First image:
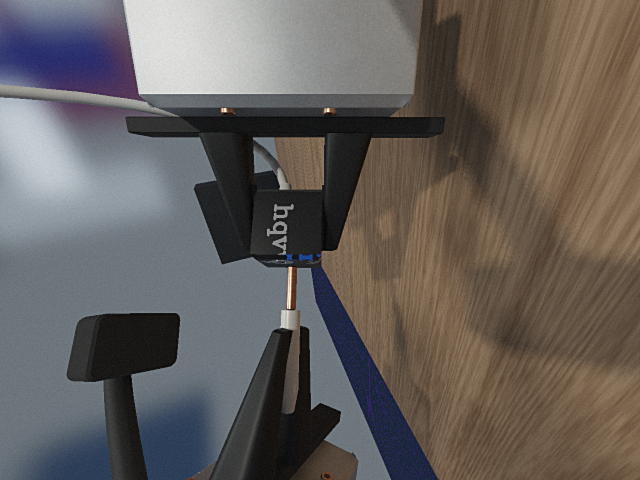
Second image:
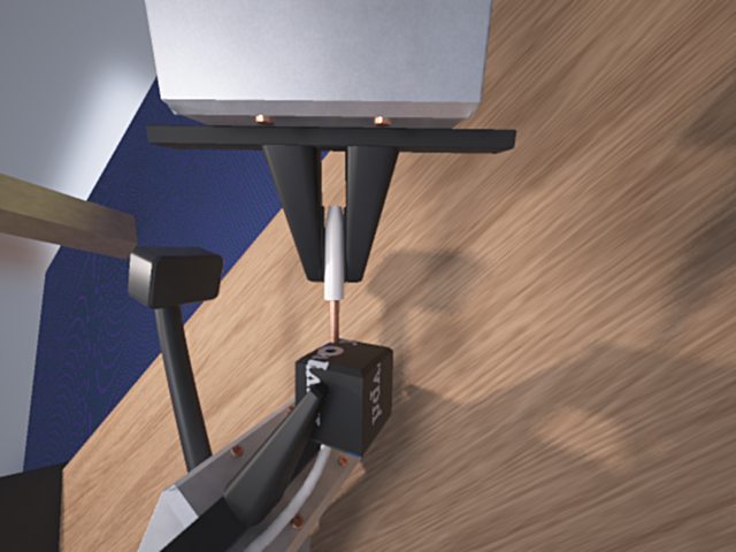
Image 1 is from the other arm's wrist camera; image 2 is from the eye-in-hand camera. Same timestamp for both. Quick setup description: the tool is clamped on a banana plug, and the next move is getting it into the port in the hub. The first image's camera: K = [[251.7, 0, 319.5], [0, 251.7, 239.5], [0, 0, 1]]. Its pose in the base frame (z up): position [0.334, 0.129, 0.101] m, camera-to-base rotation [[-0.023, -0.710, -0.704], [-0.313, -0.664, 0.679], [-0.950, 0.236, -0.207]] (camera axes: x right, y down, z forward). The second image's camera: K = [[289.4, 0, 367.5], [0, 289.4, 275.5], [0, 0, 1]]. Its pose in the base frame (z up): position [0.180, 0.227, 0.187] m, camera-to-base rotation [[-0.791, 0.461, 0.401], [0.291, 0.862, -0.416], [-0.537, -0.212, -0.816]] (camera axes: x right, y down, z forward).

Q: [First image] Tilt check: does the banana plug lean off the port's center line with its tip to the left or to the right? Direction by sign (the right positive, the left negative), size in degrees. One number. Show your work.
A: Tip at (292, 266)
50 mm back along its center line: (287, 398)
If it were straight, that would be at (287, 398)
The difference has a component of 0.0 px to the left
At about 2.68 px/mm, that's 0.0 / 2.68 = 0.0 mm
Its rear end leans asin(0.0 / 50) = 0° that way
Answer: 0
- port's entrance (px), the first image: (282, 261)
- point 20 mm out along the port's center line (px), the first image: (280, 310)
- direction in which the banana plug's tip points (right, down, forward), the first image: [0.01, -0.97, 0.24]
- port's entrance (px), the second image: (330, 350)
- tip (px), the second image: (334, 342)
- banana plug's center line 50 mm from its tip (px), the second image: (335, 217)
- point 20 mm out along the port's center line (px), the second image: (330, 300)
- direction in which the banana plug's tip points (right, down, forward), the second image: [-0.02, 0.99, 0.11]
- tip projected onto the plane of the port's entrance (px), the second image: (334, 346)
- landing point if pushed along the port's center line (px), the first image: (292, 261)
